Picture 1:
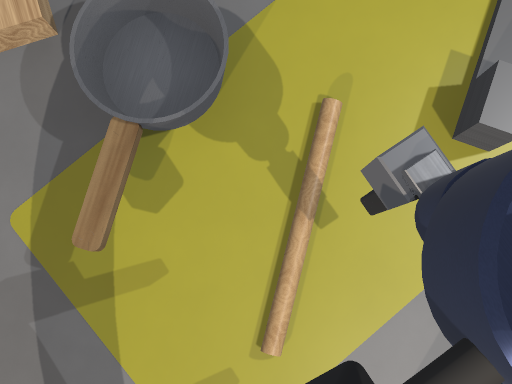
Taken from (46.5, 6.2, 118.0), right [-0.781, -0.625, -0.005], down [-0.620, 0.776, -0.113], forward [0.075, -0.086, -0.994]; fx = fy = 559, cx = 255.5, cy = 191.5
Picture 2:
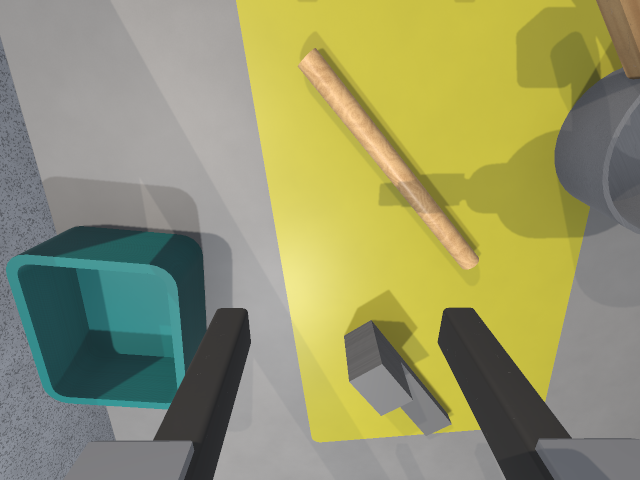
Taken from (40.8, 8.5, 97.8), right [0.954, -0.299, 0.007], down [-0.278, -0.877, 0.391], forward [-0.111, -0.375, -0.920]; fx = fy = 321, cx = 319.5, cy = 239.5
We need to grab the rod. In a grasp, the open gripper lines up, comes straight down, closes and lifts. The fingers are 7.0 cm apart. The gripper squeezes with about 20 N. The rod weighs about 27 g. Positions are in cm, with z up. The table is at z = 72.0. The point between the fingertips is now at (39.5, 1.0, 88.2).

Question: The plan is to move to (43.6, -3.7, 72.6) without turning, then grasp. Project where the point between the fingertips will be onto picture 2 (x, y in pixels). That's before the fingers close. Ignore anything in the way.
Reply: (391, 241)

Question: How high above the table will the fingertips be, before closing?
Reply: 0.6 cm

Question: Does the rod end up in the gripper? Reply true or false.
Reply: false

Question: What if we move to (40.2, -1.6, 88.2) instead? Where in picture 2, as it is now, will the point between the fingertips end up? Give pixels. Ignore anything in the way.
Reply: (379, 373)

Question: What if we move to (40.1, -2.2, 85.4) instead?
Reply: (371, 338)

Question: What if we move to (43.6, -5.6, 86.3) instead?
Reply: (460, 387)

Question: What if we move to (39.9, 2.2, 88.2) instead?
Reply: (346, 299)

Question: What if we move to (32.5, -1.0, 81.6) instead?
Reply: (233, 312)

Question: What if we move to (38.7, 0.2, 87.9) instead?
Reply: (330, 345)

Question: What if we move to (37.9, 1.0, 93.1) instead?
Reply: (295, 478)

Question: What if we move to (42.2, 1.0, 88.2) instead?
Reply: (417, 308)
